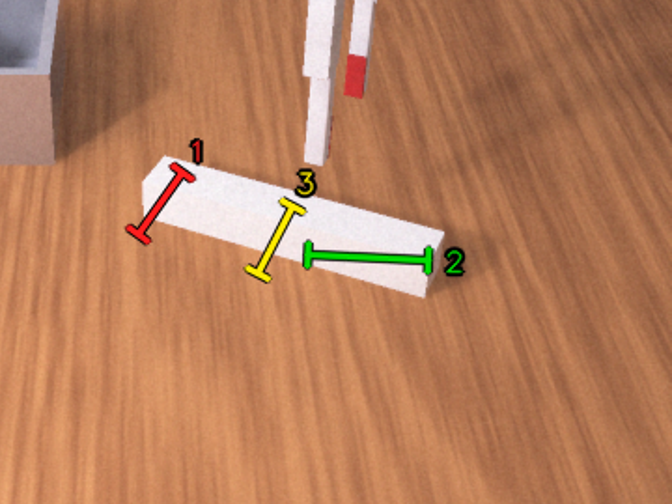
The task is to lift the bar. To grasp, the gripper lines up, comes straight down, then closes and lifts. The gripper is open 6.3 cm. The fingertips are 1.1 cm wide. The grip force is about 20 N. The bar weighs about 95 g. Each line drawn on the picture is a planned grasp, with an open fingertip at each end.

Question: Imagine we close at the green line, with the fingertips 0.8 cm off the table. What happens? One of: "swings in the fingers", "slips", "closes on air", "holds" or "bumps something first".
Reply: bumps something first
